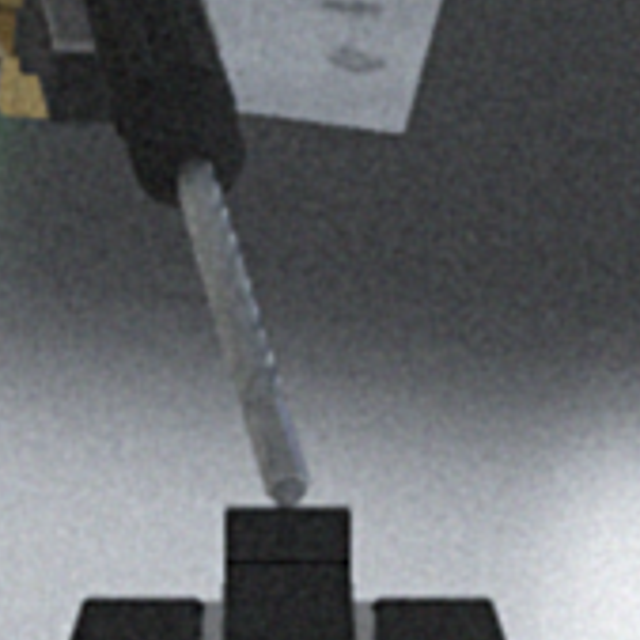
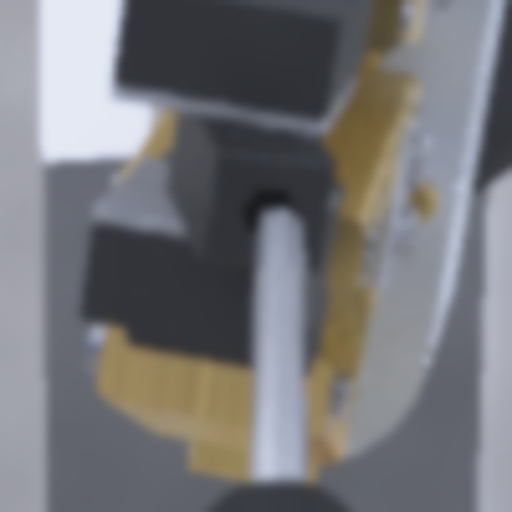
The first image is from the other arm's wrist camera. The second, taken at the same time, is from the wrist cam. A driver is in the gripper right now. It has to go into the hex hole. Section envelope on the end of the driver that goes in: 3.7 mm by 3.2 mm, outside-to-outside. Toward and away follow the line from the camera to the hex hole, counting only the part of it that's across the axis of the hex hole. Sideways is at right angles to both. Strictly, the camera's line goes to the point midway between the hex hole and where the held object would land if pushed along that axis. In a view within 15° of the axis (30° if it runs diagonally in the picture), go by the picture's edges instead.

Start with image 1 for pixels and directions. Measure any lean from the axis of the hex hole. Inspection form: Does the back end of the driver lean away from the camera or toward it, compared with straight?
The back end leans 7° away from the camera.

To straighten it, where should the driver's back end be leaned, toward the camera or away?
It should be leaned toward the camera.

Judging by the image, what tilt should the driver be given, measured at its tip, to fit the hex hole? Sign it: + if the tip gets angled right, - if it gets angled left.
-11°

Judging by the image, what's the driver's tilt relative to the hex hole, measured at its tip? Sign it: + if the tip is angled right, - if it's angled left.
11°

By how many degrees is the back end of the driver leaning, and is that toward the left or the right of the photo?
11°, toward the left.
